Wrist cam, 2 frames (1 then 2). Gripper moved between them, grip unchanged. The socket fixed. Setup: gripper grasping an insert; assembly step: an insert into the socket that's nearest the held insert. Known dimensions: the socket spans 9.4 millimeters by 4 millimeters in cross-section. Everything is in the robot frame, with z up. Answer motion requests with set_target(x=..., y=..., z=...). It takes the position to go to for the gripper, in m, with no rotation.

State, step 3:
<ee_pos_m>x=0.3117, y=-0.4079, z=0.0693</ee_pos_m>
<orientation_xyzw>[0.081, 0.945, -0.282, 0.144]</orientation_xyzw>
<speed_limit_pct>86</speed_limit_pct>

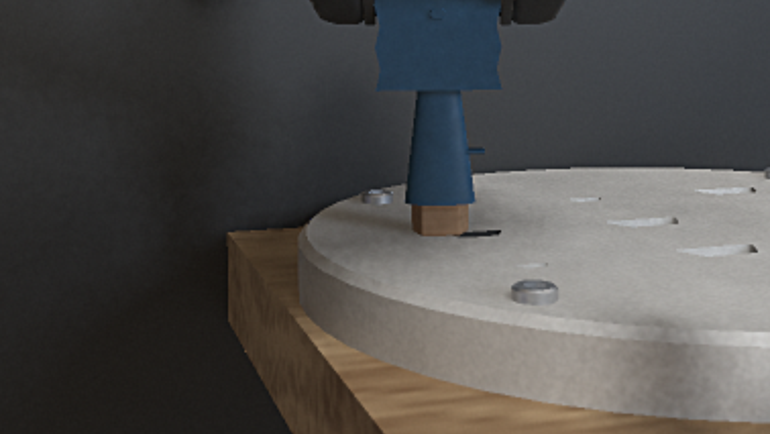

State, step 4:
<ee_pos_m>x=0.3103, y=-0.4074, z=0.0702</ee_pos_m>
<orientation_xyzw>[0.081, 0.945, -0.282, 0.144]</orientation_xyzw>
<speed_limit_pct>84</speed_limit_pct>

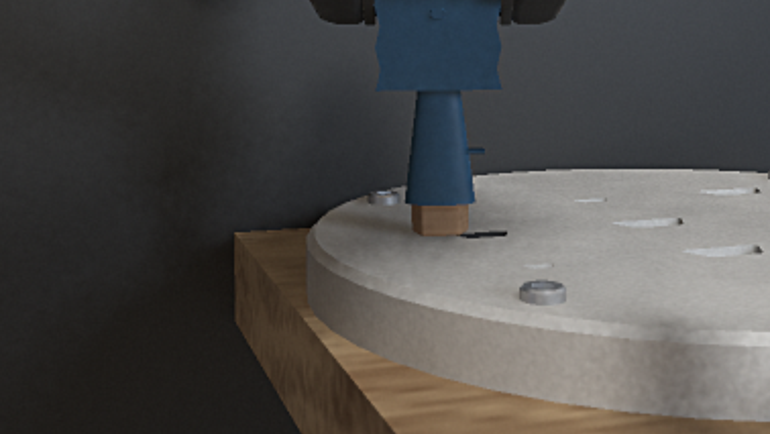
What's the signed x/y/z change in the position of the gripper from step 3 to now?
x=-0.0014, y=0.0005, z=0.0009
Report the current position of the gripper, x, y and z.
x=0.3103, y=-0.4074, z=0.0702
